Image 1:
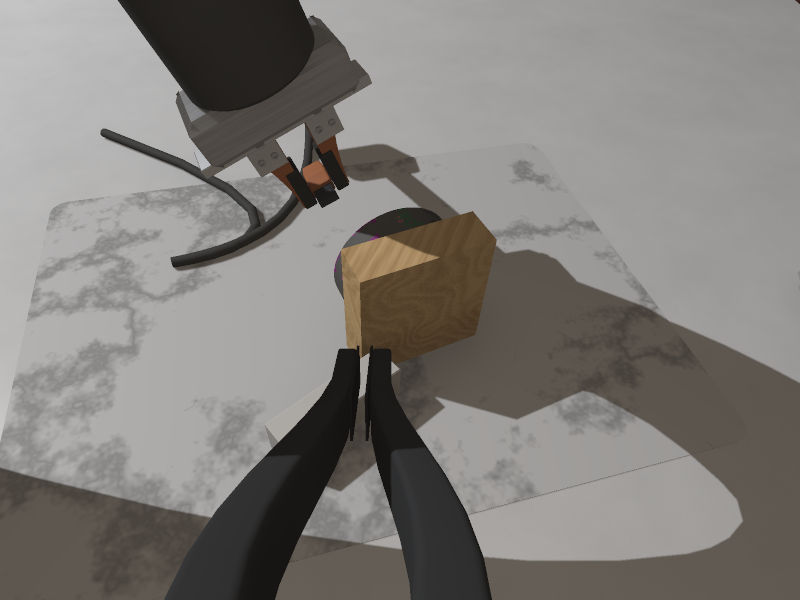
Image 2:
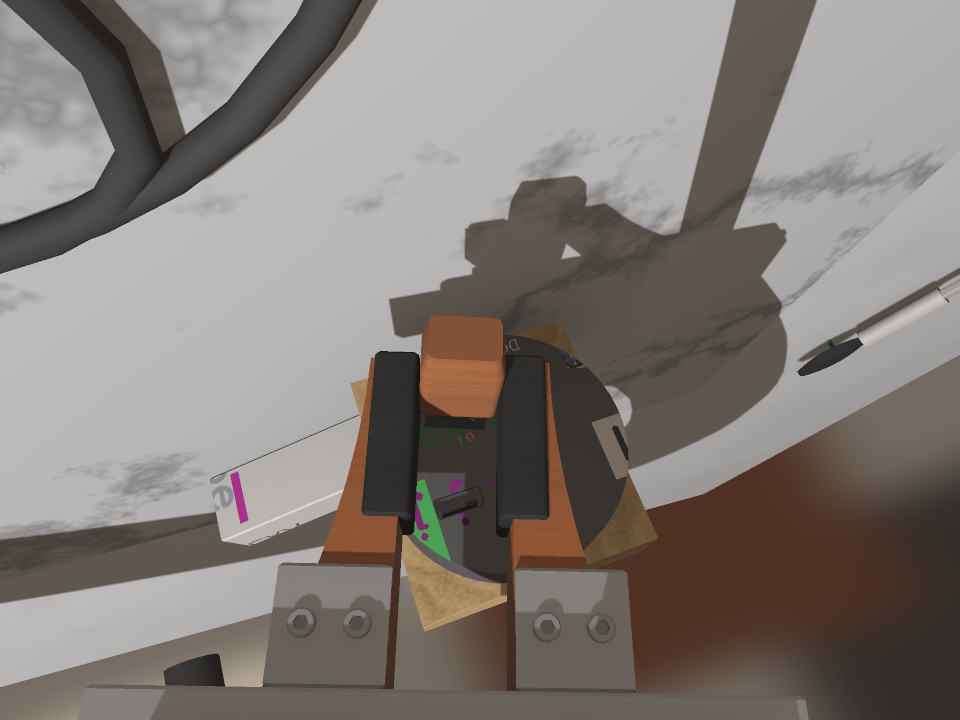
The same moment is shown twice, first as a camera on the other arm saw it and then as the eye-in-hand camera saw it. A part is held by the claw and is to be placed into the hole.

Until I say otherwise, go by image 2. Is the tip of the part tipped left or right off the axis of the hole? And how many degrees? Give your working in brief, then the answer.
Tip at x=454, y=418
30 mm back along its center line: x=464, y=350
If it were straight, that would be at x=456, y=353
The difference has a component of 7.4 px right
At about 6.15 px/mm, that's 7.4 / 6.15 = 1.2 mm
Its back end leans asin(1.2 / 30) = 2° that way, so its tip points left
Final answer: left, 2 deg
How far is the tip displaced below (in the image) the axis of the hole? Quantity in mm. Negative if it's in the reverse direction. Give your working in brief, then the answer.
Tip at x=454, y=418, hole at x=459, y=502
Gap along the axis ≈ 52.1 mm
Pushed straight in, it lands at x=452, y=486
Its miss has a component of 15.9 px up in the image
Scale that way ≈ 3.7 px/mm
Offset = 15.9 / 3.7 = 4.3 mm
Final answer: -4.3
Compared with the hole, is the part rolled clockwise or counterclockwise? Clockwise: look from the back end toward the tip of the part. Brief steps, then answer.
Across its tip, its midline runs from x=424, y=417 to x=484, y=419
Matched to the hole, that would run from x=426, y=427 to x=482, y=410
So it's rolled about 20° clockwise
Final answer: clockwise
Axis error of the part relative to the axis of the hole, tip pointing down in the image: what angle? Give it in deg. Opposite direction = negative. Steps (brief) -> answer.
Tip at x=454, y=418
30 mm back along its center line: x=464, y=350
If it were straight, that would be at x=456, y=353
The difference has a component of 3.5 px up in the image
At about 5.53 px/mm, that's 3.5 / 5.53 = 0.6 mm
Its back end leans asin(0.6 / 30) = 1° that way, so its tip points down in the image
Final answer: 1
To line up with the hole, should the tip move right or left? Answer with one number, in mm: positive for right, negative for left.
1.7
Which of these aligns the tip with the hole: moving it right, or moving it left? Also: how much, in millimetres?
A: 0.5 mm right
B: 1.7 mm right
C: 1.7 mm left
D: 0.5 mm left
B
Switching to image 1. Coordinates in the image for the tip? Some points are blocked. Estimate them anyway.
x=329, y=201
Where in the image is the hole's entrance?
x=363, y=252
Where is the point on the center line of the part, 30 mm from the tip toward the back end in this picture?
x=314, y=172
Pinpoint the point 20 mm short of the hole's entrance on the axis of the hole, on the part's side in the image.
x=349, y=228
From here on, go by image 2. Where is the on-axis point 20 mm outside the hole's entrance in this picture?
x=460, y=482
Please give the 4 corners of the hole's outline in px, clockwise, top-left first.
x=434, y=501, x=477, y=486, x=483, y=503, x=439, y=518
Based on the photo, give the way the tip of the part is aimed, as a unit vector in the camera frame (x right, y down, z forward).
[-0.08, 0.44, 0.89]
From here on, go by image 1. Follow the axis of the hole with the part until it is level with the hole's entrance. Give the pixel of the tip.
x=363, y=258
